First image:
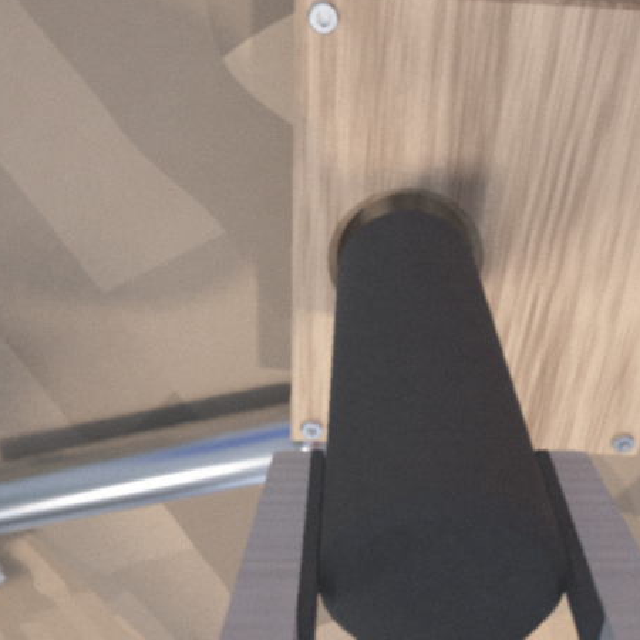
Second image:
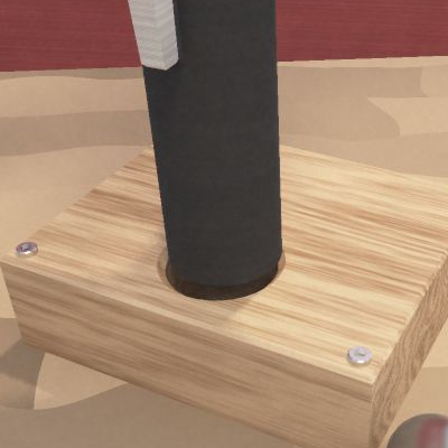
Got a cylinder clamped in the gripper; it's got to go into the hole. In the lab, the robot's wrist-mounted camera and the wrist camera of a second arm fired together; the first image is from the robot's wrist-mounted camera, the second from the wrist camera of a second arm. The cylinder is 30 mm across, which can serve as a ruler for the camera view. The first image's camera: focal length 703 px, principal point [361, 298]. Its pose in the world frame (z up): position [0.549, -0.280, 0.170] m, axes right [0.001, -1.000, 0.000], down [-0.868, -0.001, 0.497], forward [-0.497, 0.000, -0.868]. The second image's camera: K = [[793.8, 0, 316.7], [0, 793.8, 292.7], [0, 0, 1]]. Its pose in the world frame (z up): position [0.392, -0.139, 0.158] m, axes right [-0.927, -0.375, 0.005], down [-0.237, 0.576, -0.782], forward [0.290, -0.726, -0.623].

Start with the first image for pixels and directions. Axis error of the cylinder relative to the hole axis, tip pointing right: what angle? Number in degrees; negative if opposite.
0
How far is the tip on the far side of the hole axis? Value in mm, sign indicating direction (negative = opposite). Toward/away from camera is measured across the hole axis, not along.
1.4
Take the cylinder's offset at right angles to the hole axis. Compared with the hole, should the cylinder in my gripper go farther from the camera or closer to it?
It should go closer to the camera.
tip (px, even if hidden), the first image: [405, 270]
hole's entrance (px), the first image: [405, 261]
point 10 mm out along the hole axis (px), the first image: [407, 283]
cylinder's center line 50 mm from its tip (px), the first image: [423, 416]
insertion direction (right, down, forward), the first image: [0.00, -0.50, 0.87]
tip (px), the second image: [226, 257]
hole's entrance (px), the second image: [221, 260]
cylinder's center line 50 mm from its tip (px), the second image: [211, 79]
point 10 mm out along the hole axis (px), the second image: [218, 229]
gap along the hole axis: 1.4 mm
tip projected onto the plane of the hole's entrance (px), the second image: [226, 261]
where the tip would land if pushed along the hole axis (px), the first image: [405, 267]
